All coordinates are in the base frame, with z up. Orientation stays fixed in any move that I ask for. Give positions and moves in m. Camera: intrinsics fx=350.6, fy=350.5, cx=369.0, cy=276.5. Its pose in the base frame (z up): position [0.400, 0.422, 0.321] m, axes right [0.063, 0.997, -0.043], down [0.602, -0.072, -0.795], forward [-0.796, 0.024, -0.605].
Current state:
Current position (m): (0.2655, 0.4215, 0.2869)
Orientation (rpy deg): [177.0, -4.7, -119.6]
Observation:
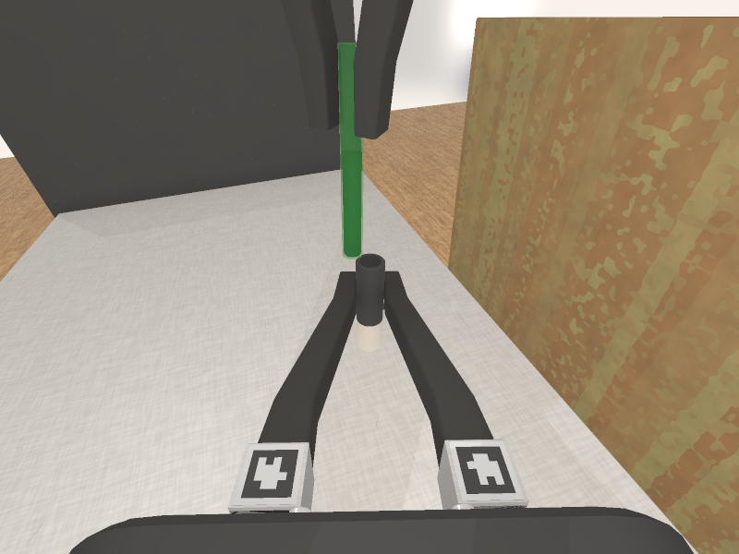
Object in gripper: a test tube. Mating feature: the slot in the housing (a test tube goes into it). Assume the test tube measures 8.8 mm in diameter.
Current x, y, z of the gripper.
(0.2655, 0.4215, 0.2869)

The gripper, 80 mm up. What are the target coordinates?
(0.2655, 0.4215, 0.3669)

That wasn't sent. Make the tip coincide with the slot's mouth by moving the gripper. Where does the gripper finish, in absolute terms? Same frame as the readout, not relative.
(0.2589, 0.4294, 0.2787)
